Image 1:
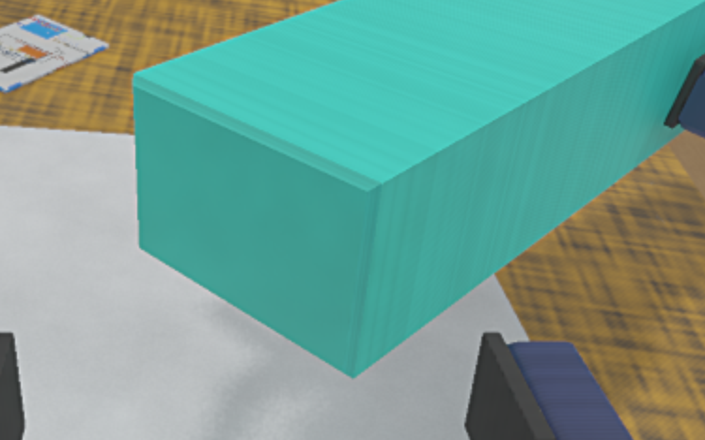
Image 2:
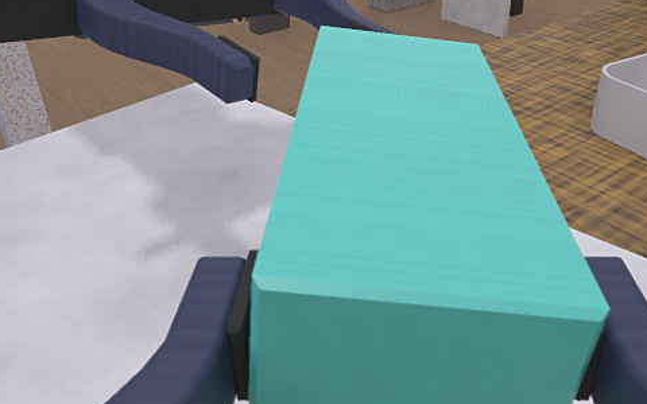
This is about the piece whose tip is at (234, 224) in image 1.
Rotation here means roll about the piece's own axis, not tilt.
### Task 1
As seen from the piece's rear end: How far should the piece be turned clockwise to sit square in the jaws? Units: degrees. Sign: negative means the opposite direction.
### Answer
-7
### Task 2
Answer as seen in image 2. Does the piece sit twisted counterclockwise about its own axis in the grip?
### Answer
No
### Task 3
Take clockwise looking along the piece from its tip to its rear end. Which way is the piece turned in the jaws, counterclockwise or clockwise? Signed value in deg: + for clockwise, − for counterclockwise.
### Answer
-7
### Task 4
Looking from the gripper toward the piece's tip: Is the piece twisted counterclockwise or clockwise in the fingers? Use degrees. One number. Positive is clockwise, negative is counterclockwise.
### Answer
7
